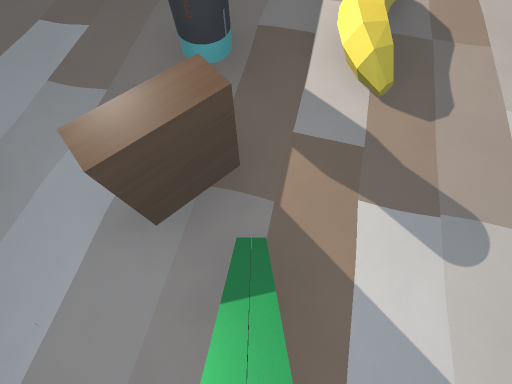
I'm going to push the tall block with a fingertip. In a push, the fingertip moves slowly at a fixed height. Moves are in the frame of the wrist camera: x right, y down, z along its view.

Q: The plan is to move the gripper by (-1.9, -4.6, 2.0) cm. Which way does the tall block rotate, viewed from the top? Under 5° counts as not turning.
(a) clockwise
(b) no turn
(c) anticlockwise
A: c
